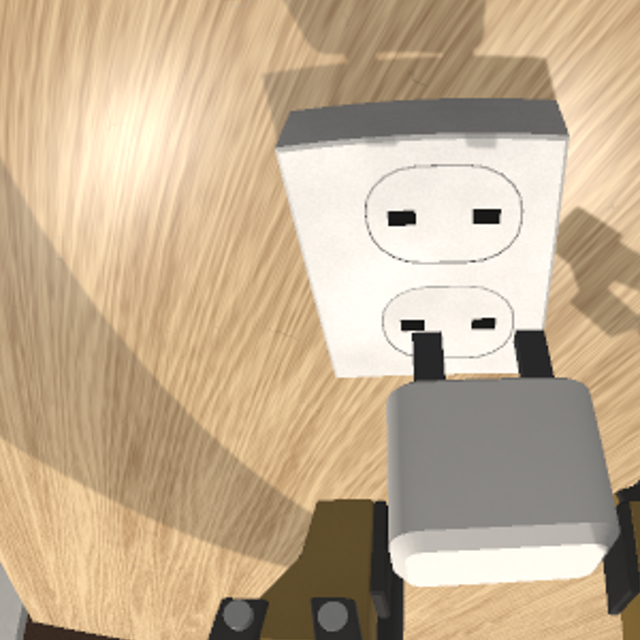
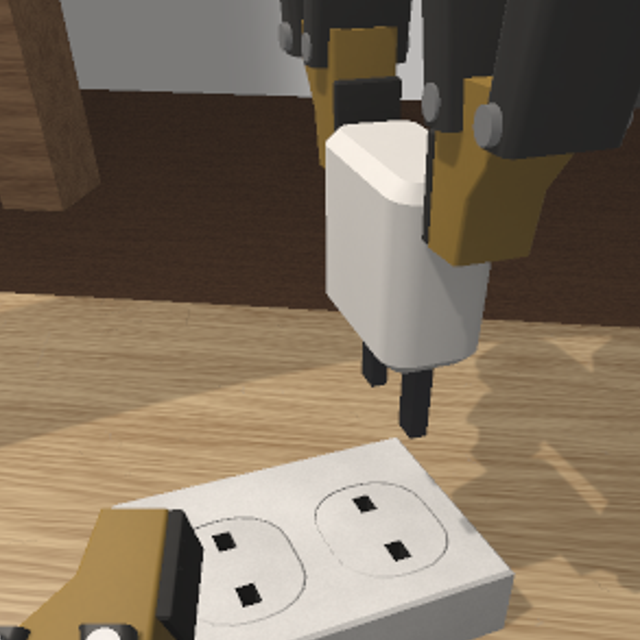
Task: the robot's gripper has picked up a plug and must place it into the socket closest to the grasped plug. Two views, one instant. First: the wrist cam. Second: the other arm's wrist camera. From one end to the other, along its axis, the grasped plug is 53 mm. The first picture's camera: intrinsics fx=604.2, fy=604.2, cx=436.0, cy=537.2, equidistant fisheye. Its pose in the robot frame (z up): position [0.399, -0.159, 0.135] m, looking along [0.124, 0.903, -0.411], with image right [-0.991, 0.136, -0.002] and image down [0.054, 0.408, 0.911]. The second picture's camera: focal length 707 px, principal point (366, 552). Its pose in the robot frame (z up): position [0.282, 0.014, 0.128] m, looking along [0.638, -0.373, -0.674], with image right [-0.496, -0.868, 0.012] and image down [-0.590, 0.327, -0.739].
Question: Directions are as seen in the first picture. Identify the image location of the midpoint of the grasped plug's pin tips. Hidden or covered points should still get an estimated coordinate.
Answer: (477, 334)
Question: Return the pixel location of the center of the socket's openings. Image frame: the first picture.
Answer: (444, 216)
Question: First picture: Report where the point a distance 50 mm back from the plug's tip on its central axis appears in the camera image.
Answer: (503, 548)
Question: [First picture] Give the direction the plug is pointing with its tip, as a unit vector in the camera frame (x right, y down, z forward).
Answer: [-0.05, -0.91, 0.41]
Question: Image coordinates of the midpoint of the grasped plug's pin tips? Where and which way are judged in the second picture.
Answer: (392, 404)
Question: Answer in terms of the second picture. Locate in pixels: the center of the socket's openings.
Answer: (380, 526)
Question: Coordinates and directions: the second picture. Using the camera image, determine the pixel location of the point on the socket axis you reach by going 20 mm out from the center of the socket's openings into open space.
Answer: (382, 467)
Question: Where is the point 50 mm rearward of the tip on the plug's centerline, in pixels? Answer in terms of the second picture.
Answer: (408, 169)
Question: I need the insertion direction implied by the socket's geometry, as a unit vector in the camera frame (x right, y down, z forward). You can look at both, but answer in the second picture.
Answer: [-0.01, 0.74, 0.67]
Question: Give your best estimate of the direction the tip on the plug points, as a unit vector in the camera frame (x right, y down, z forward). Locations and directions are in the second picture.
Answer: [-0.03, 0.70, 0.71]
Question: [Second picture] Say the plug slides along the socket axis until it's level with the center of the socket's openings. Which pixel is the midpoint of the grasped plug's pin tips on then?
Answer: (386, 542)
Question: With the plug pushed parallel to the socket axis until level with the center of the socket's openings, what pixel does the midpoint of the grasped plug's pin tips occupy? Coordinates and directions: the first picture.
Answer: (471, 220)
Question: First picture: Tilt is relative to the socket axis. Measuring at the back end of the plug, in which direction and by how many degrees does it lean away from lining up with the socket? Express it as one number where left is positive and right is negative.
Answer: -3.2°
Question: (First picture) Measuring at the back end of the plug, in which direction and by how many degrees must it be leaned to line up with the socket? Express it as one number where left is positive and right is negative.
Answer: +3.2°
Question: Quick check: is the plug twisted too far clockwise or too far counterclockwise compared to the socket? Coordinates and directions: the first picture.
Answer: clockwise
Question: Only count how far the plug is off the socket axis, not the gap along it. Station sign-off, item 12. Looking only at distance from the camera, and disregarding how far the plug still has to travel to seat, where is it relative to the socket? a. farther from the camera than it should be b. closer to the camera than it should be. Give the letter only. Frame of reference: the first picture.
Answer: a
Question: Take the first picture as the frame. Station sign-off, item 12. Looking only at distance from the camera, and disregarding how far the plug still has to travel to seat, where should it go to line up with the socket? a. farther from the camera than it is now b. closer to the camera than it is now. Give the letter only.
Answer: b
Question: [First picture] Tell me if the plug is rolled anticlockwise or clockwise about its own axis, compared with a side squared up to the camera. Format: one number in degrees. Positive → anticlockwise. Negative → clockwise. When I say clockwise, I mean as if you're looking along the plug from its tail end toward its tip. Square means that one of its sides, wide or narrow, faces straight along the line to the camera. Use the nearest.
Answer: -8.1
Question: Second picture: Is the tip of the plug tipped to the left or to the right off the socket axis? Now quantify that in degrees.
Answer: Left, 1.3°
